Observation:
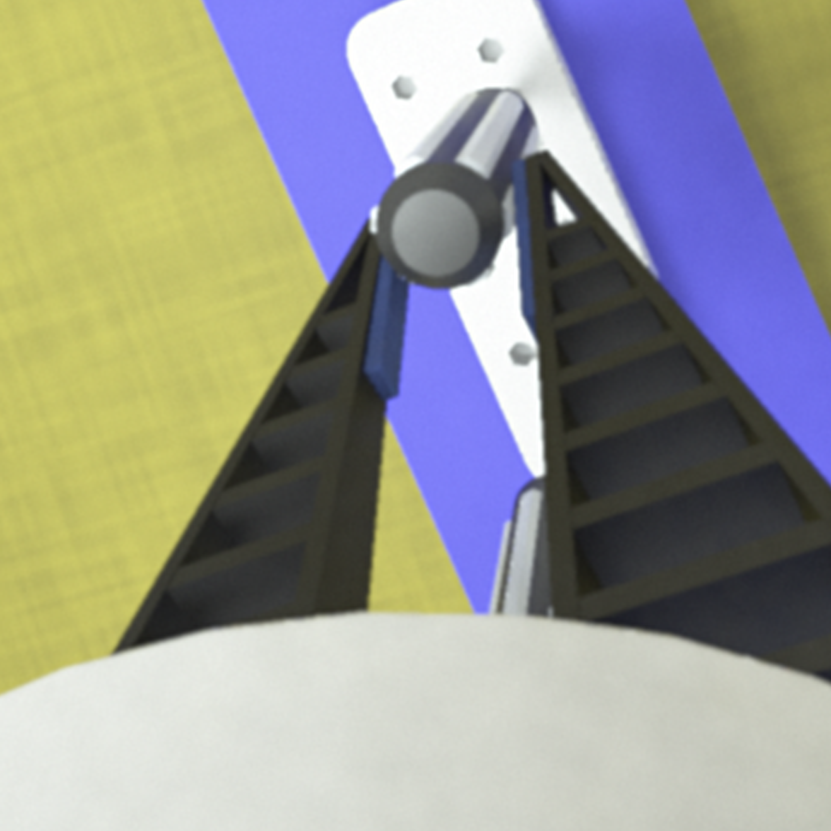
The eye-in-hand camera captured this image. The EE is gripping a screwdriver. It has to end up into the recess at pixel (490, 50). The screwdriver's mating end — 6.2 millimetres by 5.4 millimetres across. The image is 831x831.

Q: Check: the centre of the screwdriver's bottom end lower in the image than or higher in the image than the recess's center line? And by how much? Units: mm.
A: 11 mm lower

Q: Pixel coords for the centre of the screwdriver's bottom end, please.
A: (511, 98)

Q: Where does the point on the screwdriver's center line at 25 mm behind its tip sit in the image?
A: (500, 118)

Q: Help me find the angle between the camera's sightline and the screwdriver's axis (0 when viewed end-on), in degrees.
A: 11

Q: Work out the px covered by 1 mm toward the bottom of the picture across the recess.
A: 4.3

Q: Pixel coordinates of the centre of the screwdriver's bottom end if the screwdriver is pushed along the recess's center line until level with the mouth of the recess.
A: (513, 96)
